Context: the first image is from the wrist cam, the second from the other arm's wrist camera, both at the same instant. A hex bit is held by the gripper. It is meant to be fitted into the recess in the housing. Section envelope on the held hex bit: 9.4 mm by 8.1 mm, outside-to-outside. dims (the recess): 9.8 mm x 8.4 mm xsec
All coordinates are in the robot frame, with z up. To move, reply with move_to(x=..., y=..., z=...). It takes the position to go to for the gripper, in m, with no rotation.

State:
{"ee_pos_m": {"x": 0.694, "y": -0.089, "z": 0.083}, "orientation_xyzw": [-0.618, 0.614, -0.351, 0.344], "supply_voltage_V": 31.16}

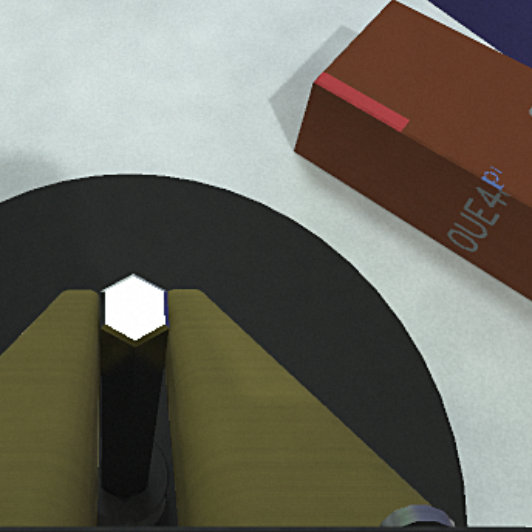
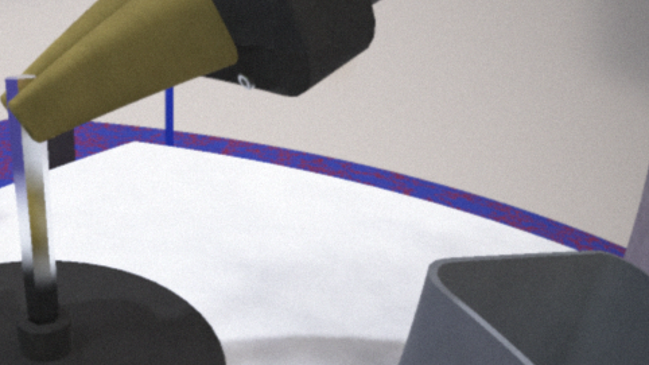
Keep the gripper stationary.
move_to(x=0.694, y=-0.089, z=0.083)
